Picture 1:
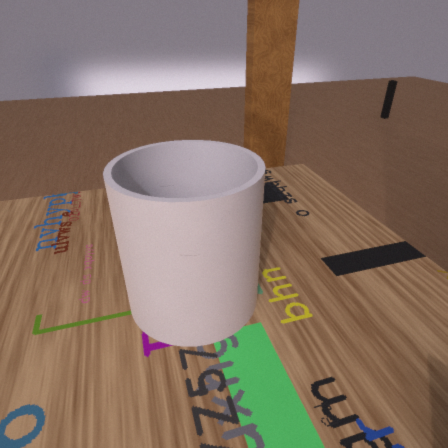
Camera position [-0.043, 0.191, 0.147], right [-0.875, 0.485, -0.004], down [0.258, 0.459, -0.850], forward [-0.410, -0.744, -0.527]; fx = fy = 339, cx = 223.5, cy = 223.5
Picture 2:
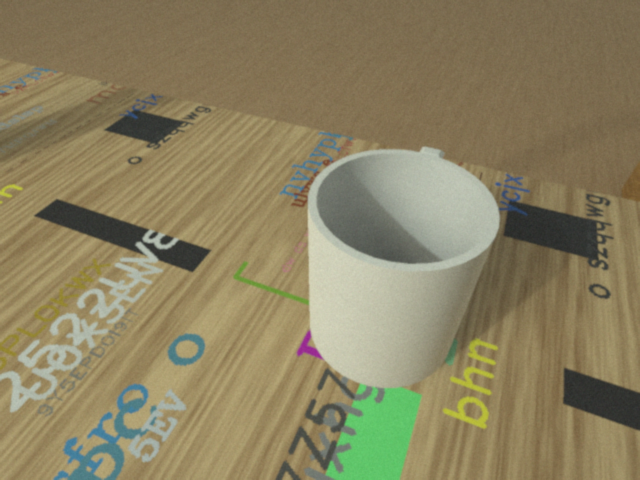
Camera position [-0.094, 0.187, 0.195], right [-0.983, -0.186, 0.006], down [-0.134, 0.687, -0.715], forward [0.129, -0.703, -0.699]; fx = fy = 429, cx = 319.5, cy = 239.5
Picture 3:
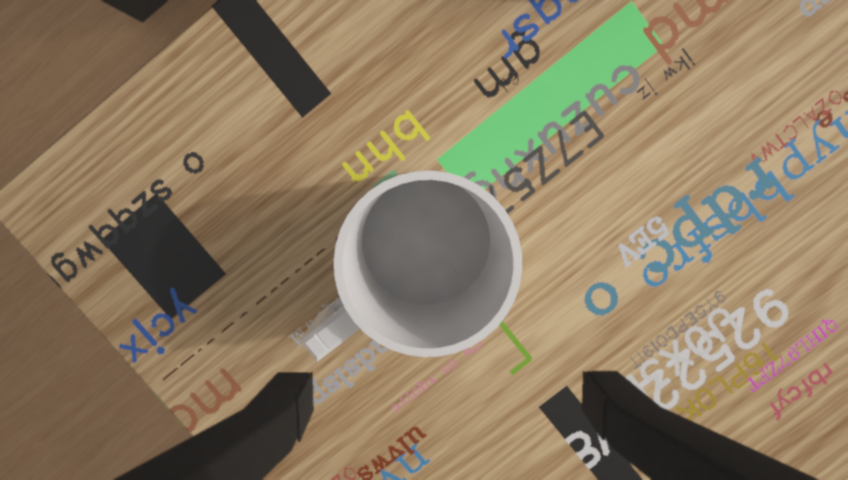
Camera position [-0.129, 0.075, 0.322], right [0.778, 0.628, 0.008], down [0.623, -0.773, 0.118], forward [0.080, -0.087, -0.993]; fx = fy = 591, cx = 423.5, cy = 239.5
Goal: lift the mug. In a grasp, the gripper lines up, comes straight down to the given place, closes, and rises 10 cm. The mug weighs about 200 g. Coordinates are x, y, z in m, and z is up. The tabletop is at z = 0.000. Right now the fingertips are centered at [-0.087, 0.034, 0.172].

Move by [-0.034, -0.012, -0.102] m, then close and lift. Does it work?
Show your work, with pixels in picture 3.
Open fingertips: [276, 277] and [440, 277]
Their height above the table: 0.070 m
Way in: clear.
The fingers overlap it by 0.015 m from their tips.
Width at the pads: 0.005 m
Once gripped, the pads press on it head-on.
Weight: about 200 g
Center of mass: [416, 257], 0.031 m horizontally from the middle of where it's gripped
The pads can hold that.
Answer: Yes

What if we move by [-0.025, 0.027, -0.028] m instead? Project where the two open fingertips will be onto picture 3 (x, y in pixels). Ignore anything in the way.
[319, 239] and [552, 238]

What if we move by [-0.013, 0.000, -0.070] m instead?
[319, 302] and [505, 301]
